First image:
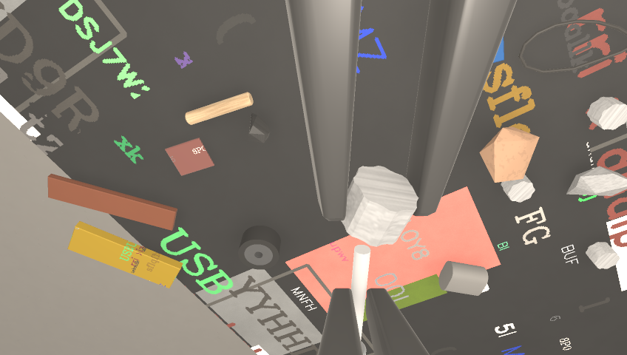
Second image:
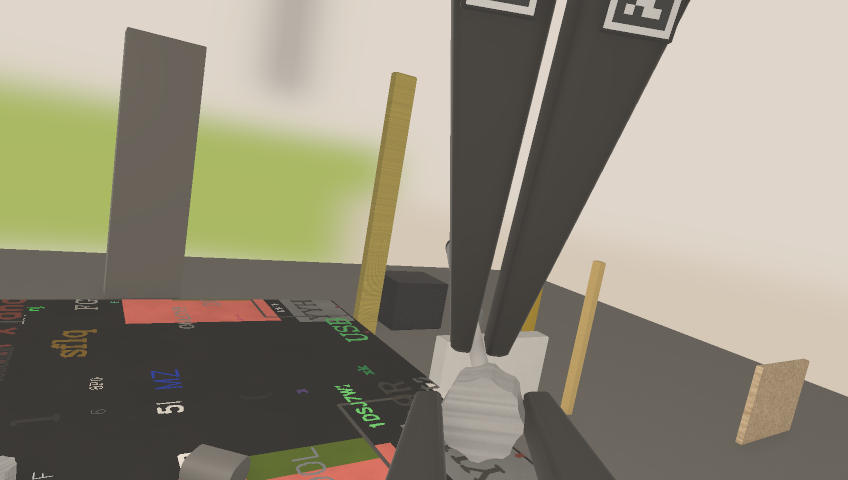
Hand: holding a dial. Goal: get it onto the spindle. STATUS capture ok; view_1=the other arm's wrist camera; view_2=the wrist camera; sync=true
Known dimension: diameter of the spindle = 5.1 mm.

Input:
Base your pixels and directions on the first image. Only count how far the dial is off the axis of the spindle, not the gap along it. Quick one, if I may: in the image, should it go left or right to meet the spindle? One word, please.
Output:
left
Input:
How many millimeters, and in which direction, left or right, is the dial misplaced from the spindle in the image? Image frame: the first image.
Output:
1.0 mm, right
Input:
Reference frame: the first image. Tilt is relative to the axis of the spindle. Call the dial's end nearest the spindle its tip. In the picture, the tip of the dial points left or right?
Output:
left
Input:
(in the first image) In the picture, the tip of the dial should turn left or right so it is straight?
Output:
right
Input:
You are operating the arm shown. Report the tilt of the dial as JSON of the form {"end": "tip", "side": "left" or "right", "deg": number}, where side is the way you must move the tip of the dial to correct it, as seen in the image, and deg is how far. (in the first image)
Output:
{"end": "tip", "side": "right", "deg": 17}
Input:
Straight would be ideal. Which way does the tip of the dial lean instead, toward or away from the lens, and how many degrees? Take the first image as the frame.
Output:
Away from the lens, 10°
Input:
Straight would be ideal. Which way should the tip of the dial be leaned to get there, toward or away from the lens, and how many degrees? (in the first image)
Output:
Toward the lens, 10°
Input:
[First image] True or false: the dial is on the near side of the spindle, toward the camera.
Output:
True
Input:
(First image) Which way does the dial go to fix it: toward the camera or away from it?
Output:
Away from the camera, 1.0 mm.
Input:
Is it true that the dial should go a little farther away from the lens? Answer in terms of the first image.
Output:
Yes
